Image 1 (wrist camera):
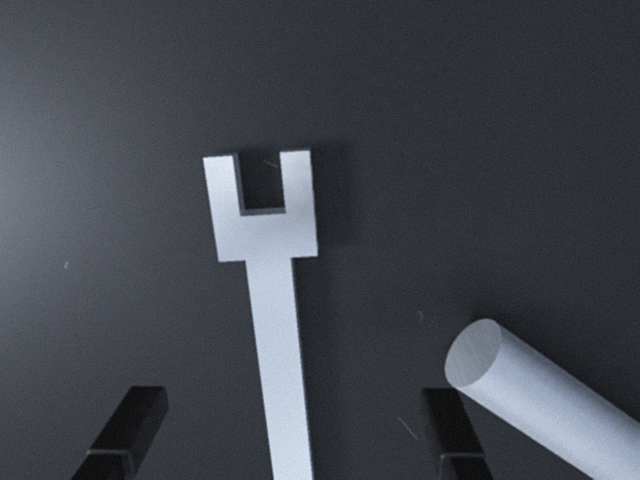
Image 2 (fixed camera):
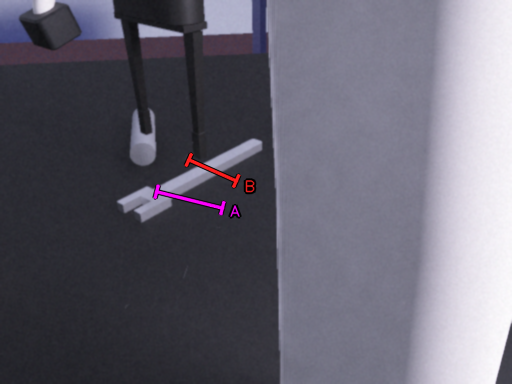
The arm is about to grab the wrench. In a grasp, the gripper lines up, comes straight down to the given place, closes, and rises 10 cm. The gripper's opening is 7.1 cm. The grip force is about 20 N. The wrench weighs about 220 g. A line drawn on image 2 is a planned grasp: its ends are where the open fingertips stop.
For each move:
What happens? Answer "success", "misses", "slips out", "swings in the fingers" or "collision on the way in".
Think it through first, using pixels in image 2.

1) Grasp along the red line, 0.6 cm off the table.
Open fingertips: (188, 159) and (236, 180)
Way in: clear.
The fingers overlap it by 0.3 cm from their tips.
Width at the pads: 1.5 cm
Once gripped, the pads press on it head-on.
Weight: about 220 g
Center of mass: (195, 176), 1.9 cm horizontally from the middle of where it's gripped
The pads can hold that.
Answer: success
